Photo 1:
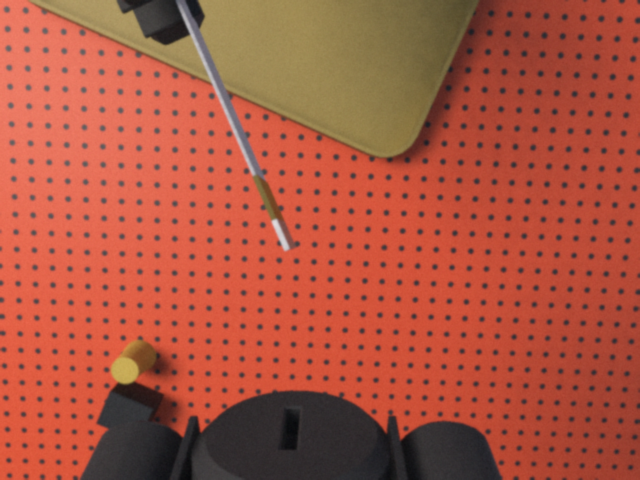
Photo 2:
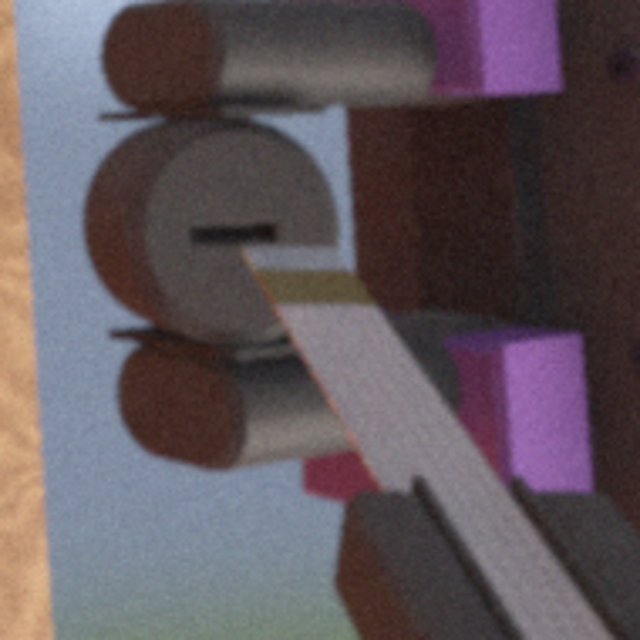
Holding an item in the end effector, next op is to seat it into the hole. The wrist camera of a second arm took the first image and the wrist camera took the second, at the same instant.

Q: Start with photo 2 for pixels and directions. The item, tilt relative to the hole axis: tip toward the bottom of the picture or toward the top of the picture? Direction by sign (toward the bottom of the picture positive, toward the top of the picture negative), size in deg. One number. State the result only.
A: -25
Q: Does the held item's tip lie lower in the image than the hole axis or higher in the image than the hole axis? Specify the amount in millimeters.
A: Lower, 0.9 mm
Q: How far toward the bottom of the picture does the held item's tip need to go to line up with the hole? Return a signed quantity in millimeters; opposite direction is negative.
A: -0.9
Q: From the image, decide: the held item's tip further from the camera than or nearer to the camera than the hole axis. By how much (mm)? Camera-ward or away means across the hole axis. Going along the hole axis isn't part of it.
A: Nearer, 4.4 mm
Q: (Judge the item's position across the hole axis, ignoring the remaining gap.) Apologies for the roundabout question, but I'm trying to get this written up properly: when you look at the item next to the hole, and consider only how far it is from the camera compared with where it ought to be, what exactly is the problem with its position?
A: It's too close to the camera
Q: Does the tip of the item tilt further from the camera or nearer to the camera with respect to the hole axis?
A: Further
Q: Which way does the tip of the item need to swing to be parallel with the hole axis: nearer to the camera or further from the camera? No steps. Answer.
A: Nearer
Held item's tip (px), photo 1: (291, 249)
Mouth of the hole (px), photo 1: (291, 426)
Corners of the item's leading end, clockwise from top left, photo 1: (284, 251), (289, 248), (296, 247), (292, 249)
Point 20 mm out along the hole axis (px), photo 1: (289, 272)
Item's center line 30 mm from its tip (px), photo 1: (199, 42)
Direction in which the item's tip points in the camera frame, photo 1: [0.40, 0.91, -0.02]
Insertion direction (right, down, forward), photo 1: [0.00, 0.99, 0.13]
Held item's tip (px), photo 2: (288, 250)
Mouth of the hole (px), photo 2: (233, 233)
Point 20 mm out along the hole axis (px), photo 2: (323, 245)
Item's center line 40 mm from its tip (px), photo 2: (478, 545)
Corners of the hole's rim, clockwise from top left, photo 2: (190, 225), (276, 222), (277, 240), (191, 244)
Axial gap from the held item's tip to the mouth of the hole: 22.2 mm
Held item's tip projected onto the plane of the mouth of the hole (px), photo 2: (193, 236)
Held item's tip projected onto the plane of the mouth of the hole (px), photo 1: (292, 408)
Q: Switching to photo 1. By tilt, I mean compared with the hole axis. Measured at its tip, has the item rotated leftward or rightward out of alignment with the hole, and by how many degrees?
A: Rightward, 23°
